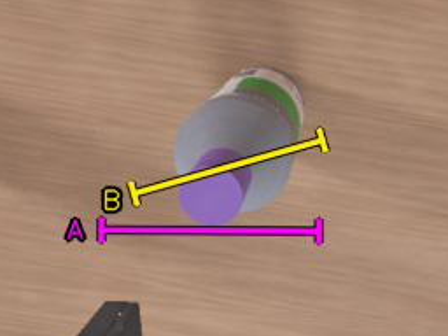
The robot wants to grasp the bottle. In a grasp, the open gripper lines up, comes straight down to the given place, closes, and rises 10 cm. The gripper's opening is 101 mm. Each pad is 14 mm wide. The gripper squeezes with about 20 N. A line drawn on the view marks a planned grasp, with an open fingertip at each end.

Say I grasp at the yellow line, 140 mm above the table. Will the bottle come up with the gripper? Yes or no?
Yes
